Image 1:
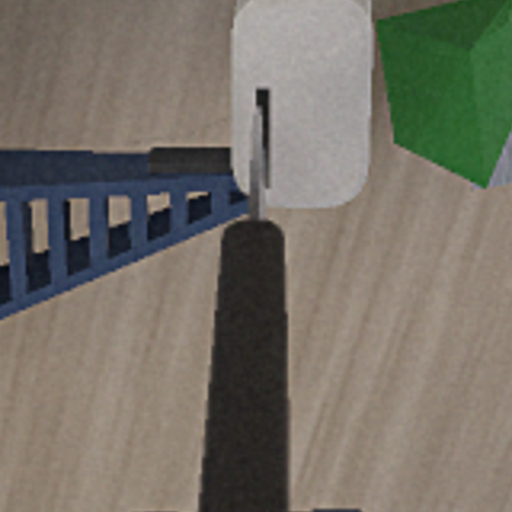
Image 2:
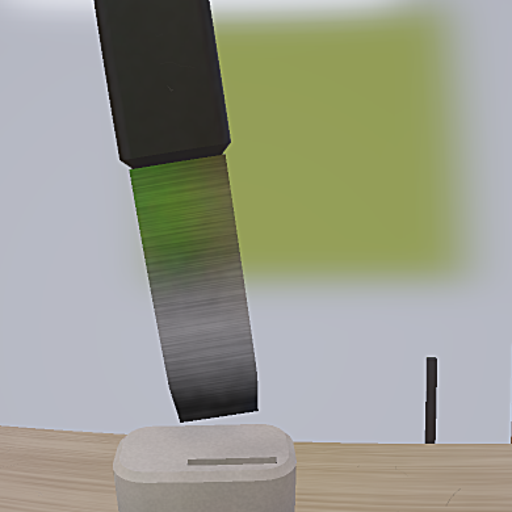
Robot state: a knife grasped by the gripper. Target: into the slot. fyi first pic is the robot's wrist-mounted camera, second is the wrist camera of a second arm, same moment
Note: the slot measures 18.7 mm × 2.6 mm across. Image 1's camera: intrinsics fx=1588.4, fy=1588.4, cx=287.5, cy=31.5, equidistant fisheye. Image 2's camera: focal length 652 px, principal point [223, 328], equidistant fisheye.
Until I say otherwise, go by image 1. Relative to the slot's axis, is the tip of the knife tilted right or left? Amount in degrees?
Left, 1.0°
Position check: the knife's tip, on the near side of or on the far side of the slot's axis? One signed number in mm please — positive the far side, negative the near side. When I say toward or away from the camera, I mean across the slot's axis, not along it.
-2.3
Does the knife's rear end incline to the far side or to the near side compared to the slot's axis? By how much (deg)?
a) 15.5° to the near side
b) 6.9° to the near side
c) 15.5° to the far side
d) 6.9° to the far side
b
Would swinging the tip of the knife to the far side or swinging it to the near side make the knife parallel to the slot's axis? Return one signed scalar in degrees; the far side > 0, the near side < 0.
-6.9
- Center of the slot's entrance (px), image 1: [262, 138]
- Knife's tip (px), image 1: [259, 154]
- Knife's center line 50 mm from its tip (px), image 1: [255, 282]
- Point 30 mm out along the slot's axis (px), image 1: [255, 225]
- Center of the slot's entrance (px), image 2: [231, 461]
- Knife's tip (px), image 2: [219, 416]
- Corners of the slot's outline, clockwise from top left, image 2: [187, 459], [275, 456], [276, 463], [187, 465]
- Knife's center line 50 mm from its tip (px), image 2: [178, 167]
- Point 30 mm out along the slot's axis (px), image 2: [228, 326]
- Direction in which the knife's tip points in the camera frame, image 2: [0.15, 0.94, 0.31]
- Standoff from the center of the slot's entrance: 10.9 mm
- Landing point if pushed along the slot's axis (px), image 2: [220, 461]
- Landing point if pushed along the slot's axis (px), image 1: [262, 126]
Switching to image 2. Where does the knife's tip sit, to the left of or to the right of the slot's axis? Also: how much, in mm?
Left, 2.3 mm
